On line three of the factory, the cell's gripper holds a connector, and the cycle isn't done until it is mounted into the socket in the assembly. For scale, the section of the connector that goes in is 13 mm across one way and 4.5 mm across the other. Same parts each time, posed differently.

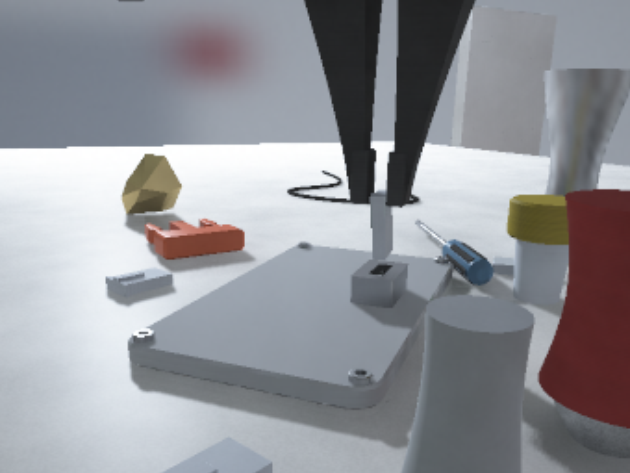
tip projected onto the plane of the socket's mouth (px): [382, 268]

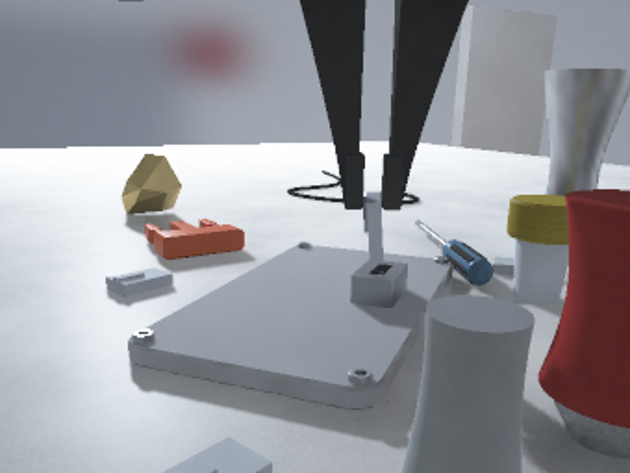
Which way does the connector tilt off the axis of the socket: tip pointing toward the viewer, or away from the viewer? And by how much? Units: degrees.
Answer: away, 5°
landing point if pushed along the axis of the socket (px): [376, 269]

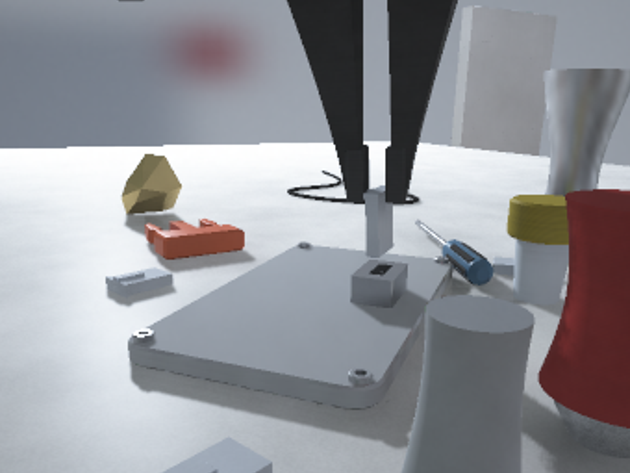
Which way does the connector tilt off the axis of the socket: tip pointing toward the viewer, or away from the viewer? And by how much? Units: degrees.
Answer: away, 3°
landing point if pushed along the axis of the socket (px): [379, 271]

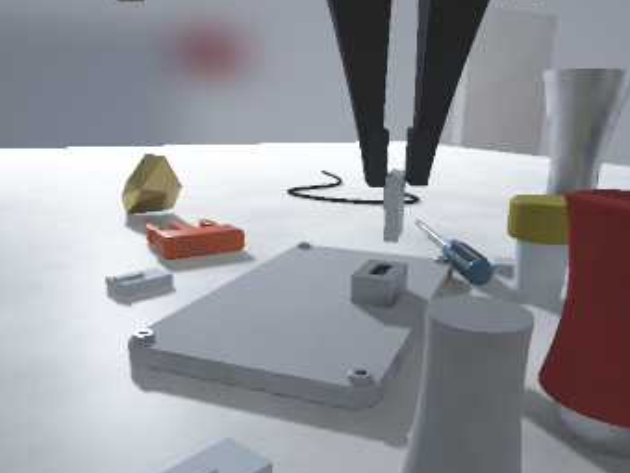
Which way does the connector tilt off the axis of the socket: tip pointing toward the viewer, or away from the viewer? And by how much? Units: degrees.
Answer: away, 4°
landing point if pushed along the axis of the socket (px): [391, 271]

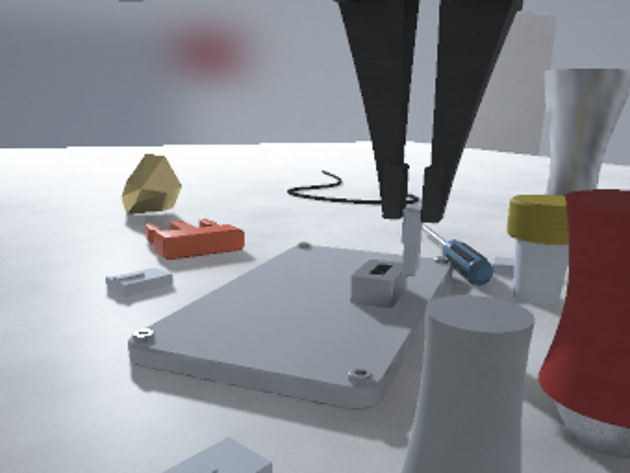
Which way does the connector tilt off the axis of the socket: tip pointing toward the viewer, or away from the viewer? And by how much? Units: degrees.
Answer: 0°
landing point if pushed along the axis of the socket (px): [410, 273]

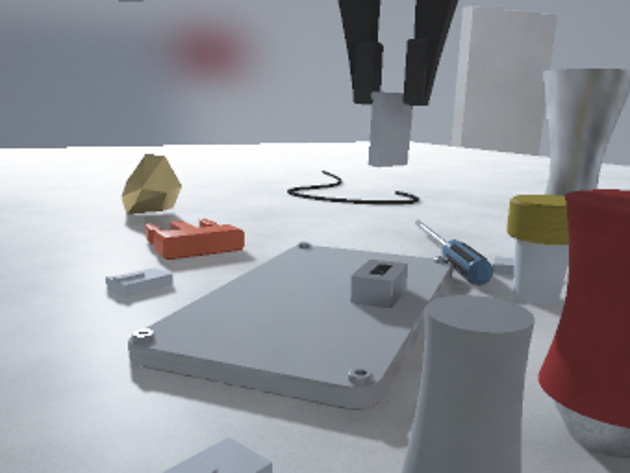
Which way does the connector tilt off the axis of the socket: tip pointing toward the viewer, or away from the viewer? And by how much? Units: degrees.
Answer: away, 2°
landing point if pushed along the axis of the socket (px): [382, 277]

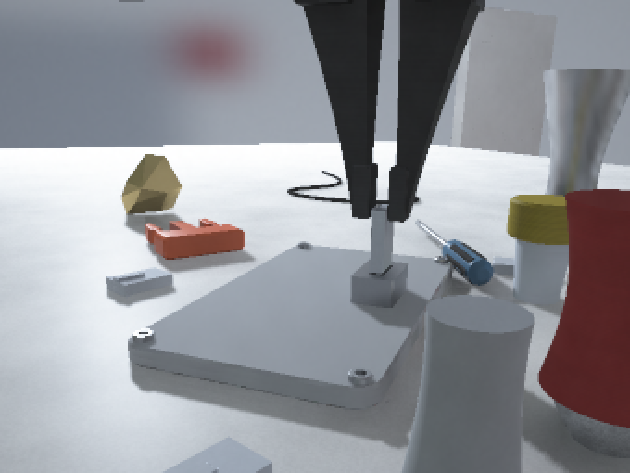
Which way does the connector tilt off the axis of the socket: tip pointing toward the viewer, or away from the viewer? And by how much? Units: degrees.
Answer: 0°
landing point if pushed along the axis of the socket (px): [380, 269]

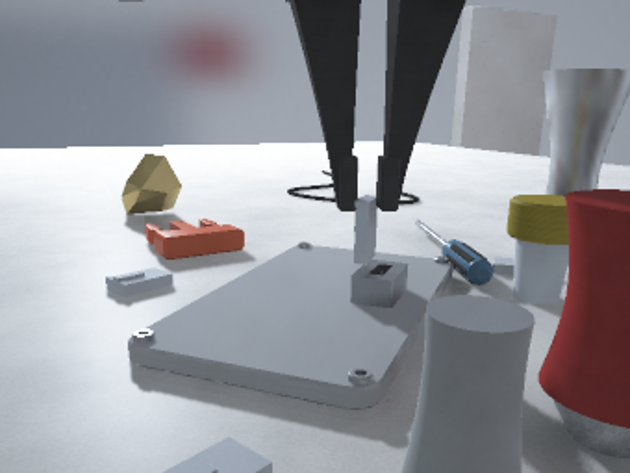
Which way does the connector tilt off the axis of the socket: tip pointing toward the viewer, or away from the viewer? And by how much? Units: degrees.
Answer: 0°
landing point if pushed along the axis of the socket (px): [364, 267]
